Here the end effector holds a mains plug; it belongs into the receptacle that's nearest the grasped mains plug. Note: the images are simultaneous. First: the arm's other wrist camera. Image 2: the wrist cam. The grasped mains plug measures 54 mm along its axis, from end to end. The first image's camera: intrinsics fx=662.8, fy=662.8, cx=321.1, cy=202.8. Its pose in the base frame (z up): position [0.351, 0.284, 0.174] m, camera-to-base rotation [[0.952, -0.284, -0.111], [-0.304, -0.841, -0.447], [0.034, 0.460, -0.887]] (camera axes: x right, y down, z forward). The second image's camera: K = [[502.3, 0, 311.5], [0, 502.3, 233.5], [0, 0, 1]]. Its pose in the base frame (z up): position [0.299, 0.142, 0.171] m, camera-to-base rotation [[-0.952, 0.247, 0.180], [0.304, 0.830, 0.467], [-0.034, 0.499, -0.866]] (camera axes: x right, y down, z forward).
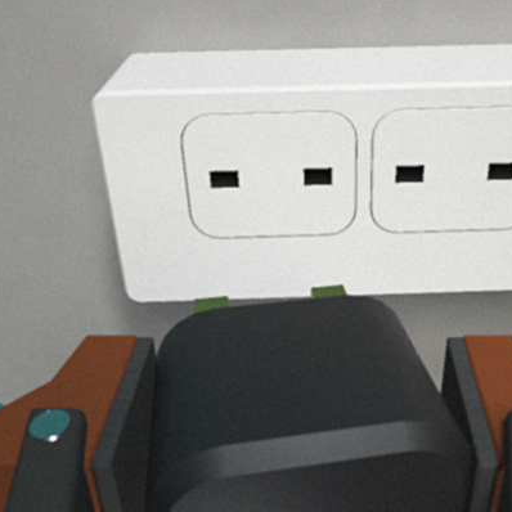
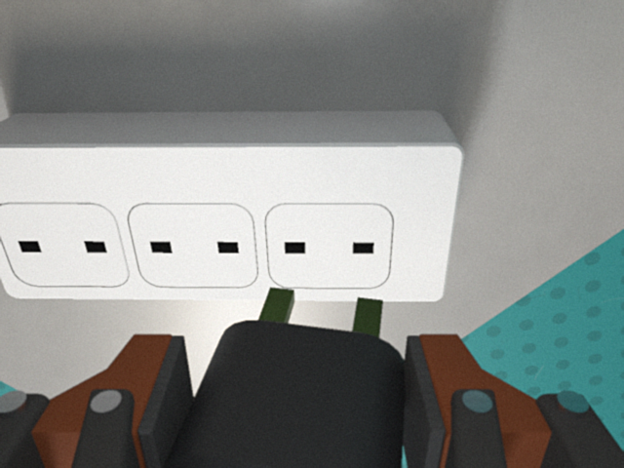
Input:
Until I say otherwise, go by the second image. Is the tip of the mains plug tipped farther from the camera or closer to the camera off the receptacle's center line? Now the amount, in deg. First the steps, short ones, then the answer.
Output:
Tip at (325,297)
30 mm back along its center line: (302,398)
If it were straight, that would be at (324,390)
The difference has a component of 10.4 px farther from the camera
At about 3.53 px/mm, that's 10.4 / 3.53 = 2.9 mm
Its tail end leans asin(2.9 / 30) = 6° that way, so its tip points closer to the camera
Answer: Closer, 6 deg
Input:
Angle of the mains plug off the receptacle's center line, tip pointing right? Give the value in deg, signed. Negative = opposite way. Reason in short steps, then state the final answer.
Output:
Tip at (325,297)
30 mm back along its center line: (302,398)
If it were straight, that would be at (324,390)
The difference has a component of 22.1 px left
At about 4.99 px/mm, that's 22.1 / 4.99 = 4.4 mm
Its tail end leans asin(4.4 / 30) = 8° that way, so its tip points right
Answer: 8
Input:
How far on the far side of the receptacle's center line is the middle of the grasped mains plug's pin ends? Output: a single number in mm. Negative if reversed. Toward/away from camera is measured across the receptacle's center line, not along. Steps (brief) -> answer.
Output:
The second image: tip at (325,297), receptacle at (329,248)
The first image: tip at (270,299), receptacle at (271,177)
Let g be the gap along the axis, d the offset away from the second image's camera, and s the offset to the right in the second image
s ≈ -0.7 mm
In the second image it looks 12.4 mm out along the axis: 0.52 g + 0.85 d = 12.4
In the first image it looks 23.2 mm out along the axis: 0.43 g - 0.9 d + 0.1 s = 23.2
Solving: g = 37.1 mm, d = -8.1 mm
Answer: -8.1
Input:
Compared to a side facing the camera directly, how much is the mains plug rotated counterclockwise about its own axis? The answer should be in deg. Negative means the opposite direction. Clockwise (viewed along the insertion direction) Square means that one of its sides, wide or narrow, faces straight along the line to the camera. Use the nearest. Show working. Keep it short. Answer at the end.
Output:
Across its tip, its midline runs from (271,291) to (382,304)
Square to the camera, that would run from (271,284) to (381,311)
So it's rolled about 9° counterclockwise
Answer: 9
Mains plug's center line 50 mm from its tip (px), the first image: (314,501)
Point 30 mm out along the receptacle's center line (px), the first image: (266,243)
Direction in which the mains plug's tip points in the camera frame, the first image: [-0.18, -0.36, 0.91]
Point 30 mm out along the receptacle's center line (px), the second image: (328,306)
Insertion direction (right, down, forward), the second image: [0.03, -0.50, 0.87]
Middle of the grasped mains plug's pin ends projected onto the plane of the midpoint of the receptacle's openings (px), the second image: (327,225)
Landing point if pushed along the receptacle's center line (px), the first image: (275,208)
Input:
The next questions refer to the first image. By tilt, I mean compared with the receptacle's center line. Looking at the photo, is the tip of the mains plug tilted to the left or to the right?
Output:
To the left.
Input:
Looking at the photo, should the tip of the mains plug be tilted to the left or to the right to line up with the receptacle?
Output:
To the right.
